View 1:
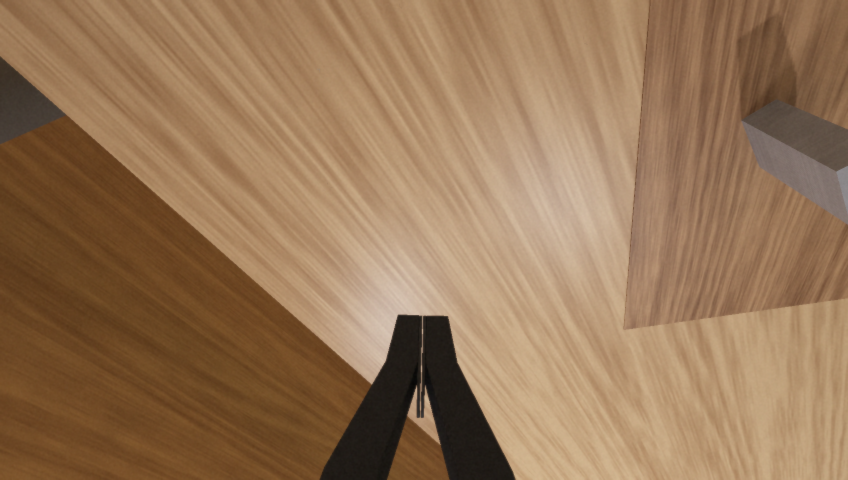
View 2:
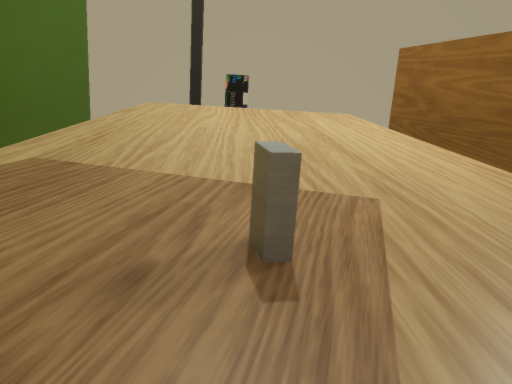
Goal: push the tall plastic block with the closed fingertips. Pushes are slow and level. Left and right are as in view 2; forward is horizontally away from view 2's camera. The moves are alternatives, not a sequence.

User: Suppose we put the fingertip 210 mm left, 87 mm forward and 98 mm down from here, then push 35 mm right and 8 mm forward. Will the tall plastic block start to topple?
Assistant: Yes

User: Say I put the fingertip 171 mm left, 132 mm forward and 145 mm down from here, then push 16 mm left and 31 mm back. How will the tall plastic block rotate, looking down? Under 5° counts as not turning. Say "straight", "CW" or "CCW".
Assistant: CCW
